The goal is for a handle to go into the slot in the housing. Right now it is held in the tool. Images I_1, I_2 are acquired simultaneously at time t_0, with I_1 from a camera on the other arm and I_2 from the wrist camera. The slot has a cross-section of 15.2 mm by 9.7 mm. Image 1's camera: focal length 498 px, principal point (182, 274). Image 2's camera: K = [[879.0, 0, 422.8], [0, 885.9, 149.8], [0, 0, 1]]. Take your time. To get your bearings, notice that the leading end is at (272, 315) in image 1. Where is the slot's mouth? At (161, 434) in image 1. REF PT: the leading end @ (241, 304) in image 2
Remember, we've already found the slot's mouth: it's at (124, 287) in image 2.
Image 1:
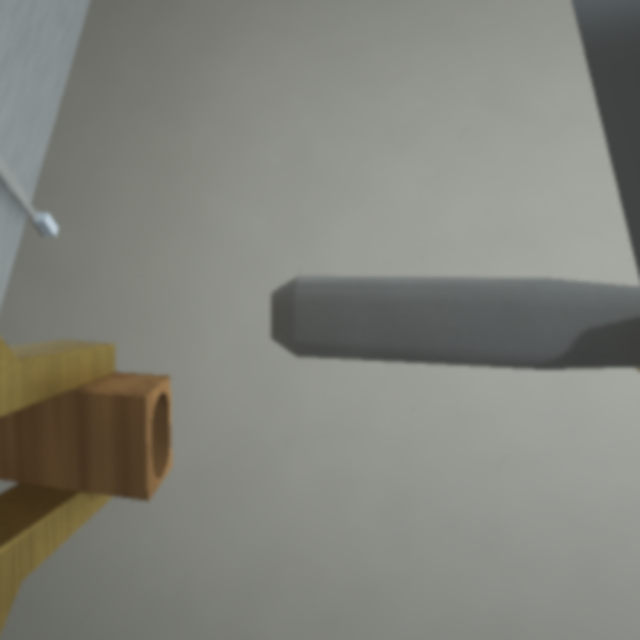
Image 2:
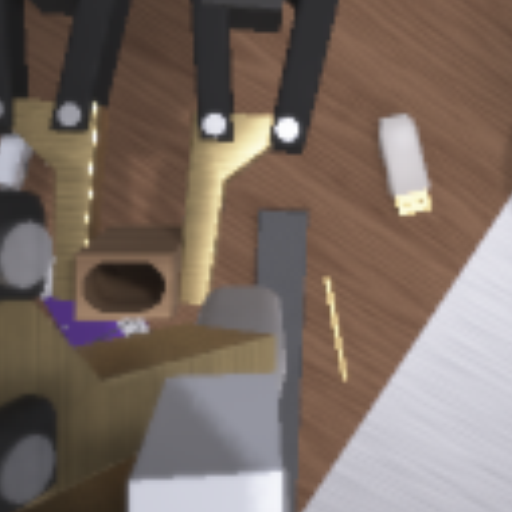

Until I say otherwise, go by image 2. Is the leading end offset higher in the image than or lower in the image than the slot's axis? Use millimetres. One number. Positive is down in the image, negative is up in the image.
-0.1
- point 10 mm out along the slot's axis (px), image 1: (215, 440)
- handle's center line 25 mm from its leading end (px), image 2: (238, 341)
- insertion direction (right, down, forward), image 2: [-0.18, -0.04, 0.98]
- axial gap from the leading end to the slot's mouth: 19.8 mm
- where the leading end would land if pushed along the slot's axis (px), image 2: (244, 282)
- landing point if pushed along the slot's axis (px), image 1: (157, 312)

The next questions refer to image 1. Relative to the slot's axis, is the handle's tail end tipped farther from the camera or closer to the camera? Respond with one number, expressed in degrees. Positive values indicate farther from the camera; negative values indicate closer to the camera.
0
